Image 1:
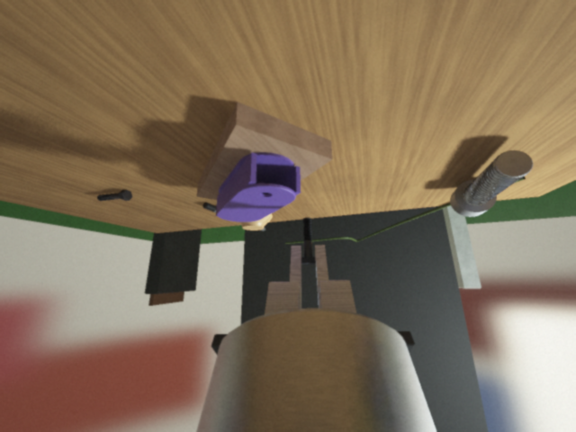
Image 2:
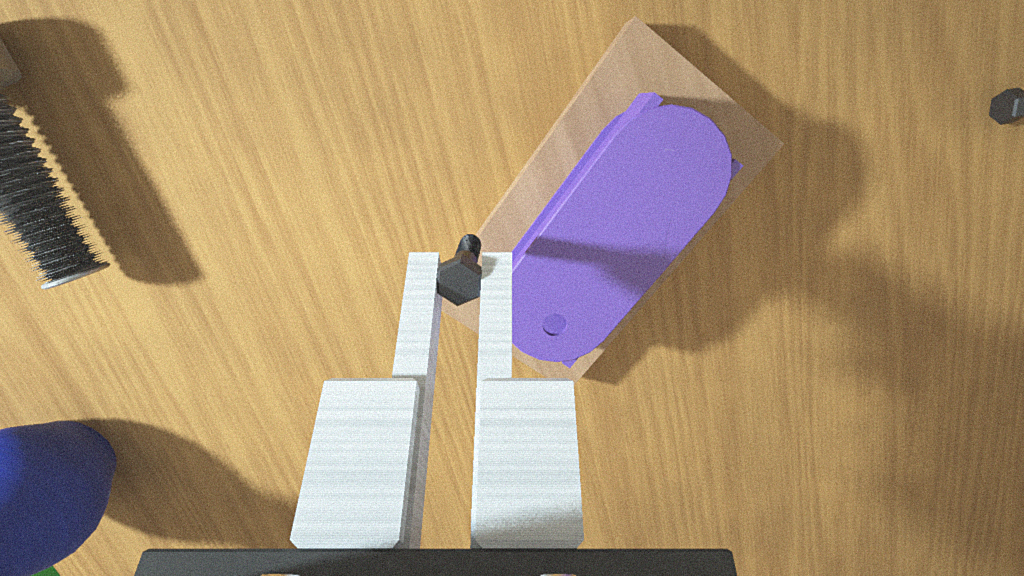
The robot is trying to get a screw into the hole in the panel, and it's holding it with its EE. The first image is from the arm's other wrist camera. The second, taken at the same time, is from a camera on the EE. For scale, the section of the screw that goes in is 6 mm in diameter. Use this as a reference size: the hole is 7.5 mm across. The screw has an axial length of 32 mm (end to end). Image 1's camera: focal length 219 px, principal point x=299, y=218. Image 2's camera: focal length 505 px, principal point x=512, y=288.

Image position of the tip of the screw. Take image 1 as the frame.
x=307, y=218
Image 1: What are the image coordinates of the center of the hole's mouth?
x=266, y=194
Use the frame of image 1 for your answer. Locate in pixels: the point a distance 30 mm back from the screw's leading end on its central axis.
x=308, y=261
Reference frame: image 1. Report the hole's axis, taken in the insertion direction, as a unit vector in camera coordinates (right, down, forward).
[-0.02, -0.96, 0.26]
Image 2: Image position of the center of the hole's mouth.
x=554, y=325
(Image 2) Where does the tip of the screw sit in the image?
x=470, y=244
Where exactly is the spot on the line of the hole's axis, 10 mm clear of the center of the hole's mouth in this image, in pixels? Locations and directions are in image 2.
x=557, y=339
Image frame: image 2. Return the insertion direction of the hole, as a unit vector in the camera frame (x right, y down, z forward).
[0.00, -0.35, 0.94]
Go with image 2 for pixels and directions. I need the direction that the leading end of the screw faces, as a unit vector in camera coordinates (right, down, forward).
[0.00, -0.35, 0.94]
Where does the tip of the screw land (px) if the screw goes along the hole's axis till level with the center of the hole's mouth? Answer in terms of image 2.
x=472, y=236
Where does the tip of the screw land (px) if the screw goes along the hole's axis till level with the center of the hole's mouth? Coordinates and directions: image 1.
x=306, y=207
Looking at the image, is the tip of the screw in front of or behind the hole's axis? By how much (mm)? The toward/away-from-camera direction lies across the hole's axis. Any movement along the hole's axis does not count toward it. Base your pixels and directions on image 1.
behind, 25.4 mm
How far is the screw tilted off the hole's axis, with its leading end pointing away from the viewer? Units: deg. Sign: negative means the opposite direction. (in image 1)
0
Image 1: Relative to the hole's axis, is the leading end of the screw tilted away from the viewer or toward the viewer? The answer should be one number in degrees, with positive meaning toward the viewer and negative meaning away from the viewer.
0
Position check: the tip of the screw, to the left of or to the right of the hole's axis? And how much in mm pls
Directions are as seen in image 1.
right, 26.6 mm
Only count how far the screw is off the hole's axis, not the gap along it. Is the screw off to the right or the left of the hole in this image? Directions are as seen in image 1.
The right
